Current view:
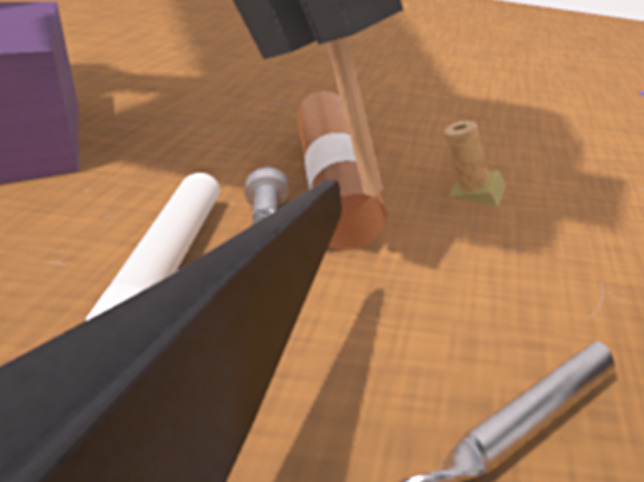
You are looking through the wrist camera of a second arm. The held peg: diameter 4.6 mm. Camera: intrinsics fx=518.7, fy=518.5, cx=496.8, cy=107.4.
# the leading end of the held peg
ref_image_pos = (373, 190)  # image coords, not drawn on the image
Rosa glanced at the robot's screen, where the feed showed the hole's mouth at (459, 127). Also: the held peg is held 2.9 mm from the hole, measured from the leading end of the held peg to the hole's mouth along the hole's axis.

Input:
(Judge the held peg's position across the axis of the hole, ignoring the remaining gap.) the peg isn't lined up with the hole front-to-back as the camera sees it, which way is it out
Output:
forward, toward the camera
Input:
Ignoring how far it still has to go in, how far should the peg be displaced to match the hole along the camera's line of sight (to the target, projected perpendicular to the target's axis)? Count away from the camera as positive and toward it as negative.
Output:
+33 mm
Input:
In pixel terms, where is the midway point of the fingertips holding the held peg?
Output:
(337, 33)
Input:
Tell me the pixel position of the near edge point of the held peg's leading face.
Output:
(373, 194)
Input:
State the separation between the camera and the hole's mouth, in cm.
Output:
16.8 cm
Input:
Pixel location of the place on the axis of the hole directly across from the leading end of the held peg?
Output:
(457, 119)
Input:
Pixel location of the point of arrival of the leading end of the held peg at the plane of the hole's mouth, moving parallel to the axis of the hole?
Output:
(376, 199)
